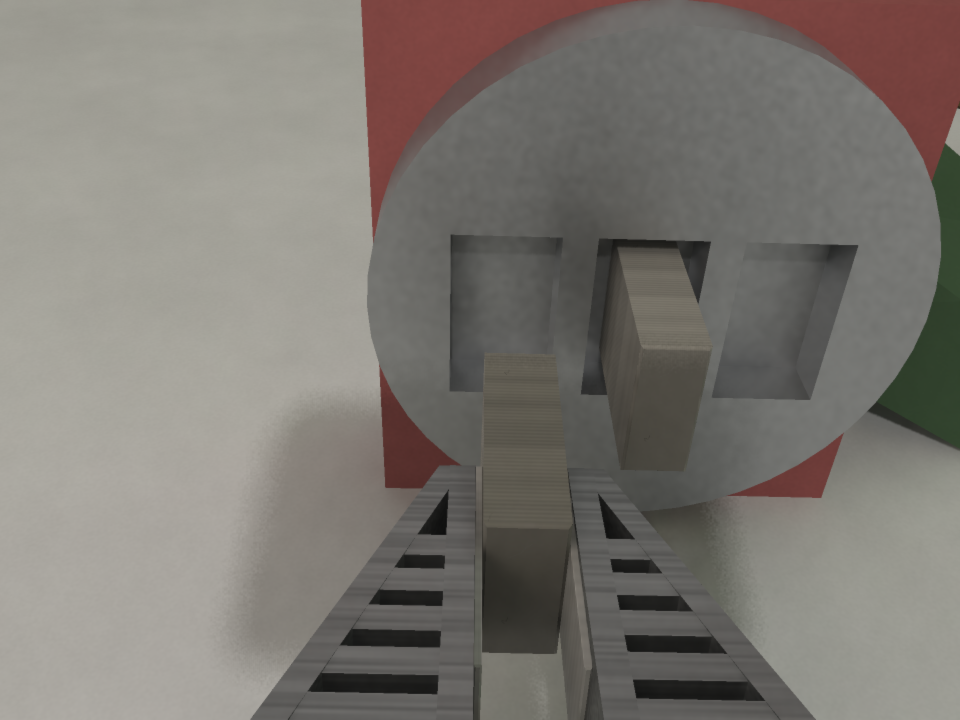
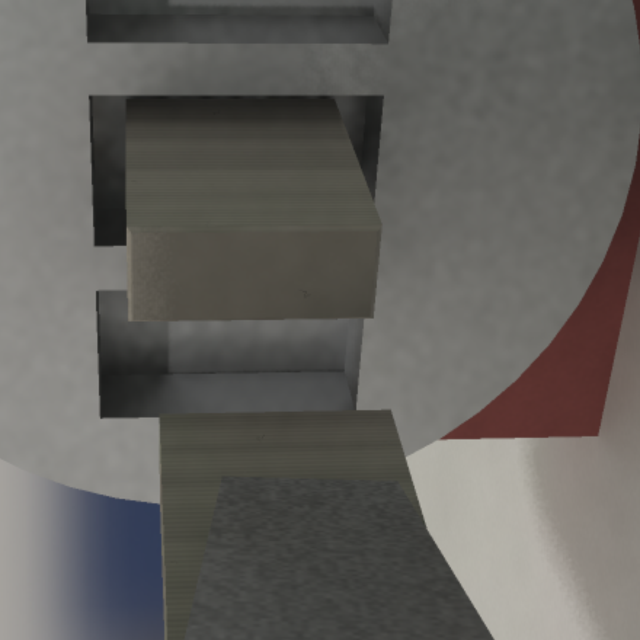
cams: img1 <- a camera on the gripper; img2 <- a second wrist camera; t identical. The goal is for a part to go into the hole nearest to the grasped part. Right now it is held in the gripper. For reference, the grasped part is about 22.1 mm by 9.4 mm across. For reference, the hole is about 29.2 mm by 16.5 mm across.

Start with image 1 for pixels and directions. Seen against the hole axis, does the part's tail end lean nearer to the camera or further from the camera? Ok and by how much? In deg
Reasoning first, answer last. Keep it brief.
Leading end at (515, 416)
30 mm back along its center line: (522, 585)
If it were straight, that would be at (522, 586)
The difference has a component of 0.3 px nearer to the camera
At about 5.84 px/mm, that's 0.3 / 5.84 = 0.1 mm
Its tail end leans asin(0.1 / 30) = 0° that way
=> 0°

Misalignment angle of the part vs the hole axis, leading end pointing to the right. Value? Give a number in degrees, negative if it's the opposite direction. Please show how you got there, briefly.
Leading end at (515, 416)
30 mm back along its center line: (522, 585)
If it were straight, that would be at (522, 586)
The difference has a component of 0.5 px to the left
At about 8.87 px/mm, that's 0.5 / 8.87 = 0.1 mm
Its tail end leans asin(0.1 / 30) = 0° that way
=> 0

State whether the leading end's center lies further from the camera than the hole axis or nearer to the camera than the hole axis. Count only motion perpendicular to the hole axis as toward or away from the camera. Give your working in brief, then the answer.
Image 1: leading end at (515, 416), hole at (502, 319)
Image 2: leading end at (273, 449), hole at (230, 354)
Let g be the gap along the axis, d the offset away from image 1's camera, and s the offset to the right in image 1
s ≈ 1.4 mm
In image 1 it looks 13.6 mm out along the axis: 0.55 g + 0.83 d - 0.01 s = 13.6
In image 2 it looks 2.9 mm across the axis (right is positive): 1.0 d + 0.06 s = 2.9
Solving: g = 20.5 mm, d = 2.8 mm
=> further

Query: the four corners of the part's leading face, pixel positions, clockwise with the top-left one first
(487, 353), (551, 355), (541, 472), (483, 471)

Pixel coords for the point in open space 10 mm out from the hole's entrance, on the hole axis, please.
(503, 356)

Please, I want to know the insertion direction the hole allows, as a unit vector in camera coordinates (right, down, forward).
[0.01, -0.59, 0.81]

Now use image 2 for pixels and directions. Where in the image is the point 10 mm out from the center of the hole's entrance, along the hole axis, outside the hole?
(237, 404)

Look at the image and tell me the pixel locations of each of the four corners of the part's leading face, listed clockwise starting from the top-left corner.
(163, 415), (385, 410), (378, 482), (163, 487)

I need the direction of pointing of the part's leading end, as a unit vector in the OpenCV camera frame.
[-0.08, -0.52, 0.85]

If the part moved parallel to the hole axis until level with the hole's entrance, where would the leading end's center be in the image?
(255, 341)

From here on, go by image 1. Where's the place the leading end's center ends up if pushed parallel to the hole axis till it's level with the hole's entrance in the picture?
(512, 333)
